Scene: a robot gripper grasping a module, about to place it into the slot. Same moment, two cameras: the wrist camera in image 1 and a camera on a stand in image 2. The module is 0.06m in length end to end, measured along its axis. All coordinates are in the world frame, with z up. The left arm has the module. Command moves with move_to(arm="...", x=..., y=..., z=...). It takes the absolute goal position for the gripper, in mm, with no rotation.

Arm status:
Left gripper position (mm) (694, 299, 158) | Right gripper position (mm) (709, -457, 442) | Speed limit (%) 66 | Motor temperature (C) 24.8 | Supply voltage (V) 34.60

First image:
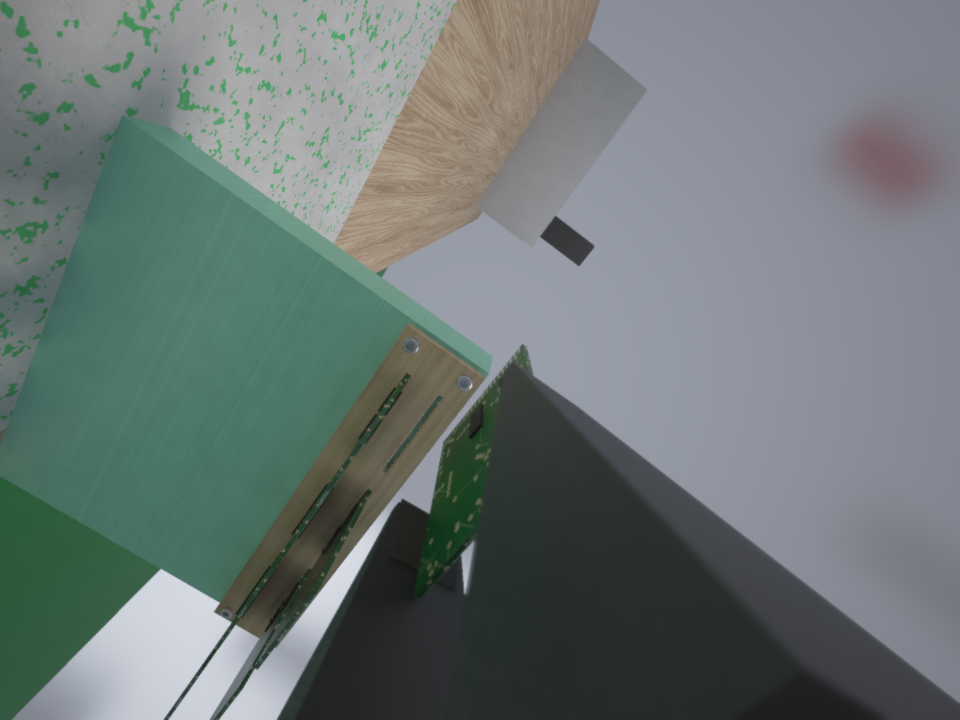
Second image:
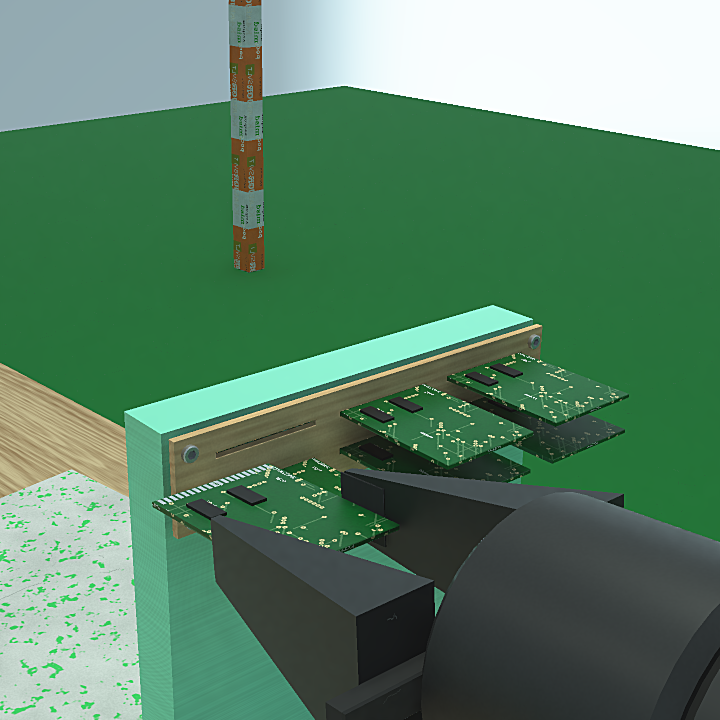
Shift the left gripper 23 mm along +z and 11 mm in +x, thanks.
move_to(arm="left", x=705, y=299, z=181)
